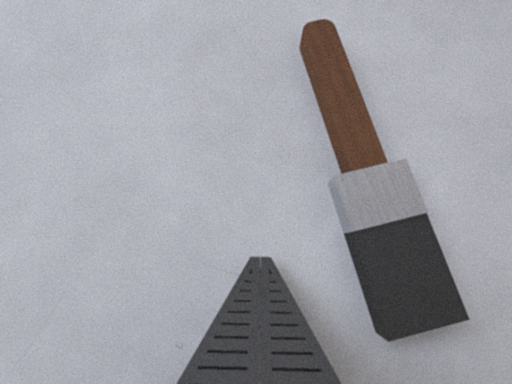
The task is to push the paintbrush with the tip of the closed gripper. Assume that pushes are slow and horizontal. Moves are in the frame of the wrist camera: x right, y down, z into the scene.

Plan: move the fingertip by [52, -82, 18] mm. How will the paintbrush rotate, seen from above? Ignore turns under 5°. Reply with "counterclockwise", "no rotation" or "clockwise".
clockwise

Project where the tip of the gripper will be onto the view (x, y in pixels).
[358, 98]

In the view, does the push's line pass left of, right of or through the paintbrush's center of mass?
Left of it
